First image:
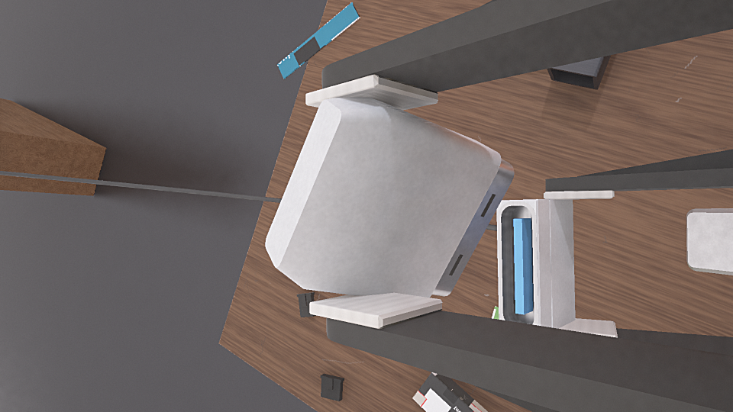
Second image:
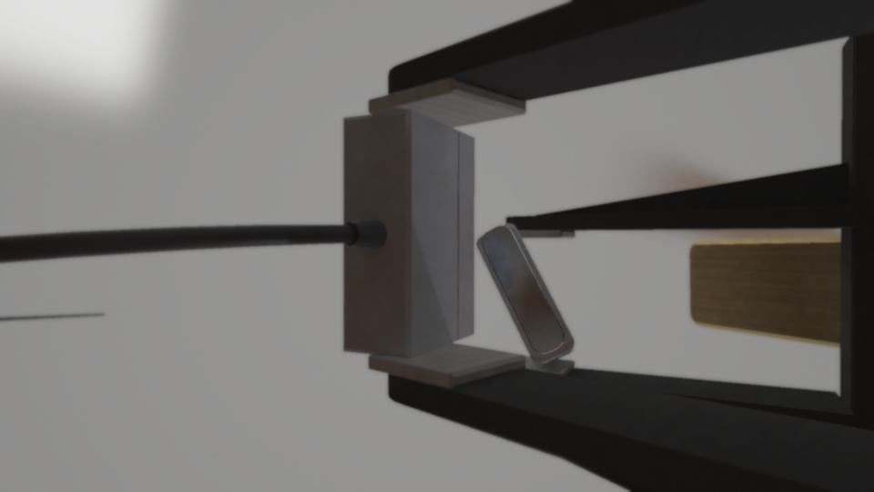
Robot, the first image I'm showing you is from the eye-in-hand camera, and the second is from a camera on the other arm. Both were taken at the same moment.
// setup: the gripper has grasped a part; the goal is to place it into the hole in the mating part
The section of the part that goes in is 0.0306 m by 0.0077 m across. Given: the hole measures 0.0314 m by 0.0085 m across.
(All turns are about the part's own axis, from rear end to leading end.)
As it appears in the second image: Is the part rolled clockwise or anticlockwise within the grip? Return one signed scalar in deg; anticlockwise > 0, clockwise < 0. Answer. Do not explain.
28
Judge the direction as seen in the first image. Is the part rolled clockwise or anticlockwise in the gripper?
clockwise
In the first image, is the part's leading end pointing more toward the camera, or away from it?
away
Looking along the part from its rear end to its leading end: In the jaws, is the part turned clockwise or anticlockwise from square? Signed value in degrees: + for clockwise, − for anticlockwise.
28
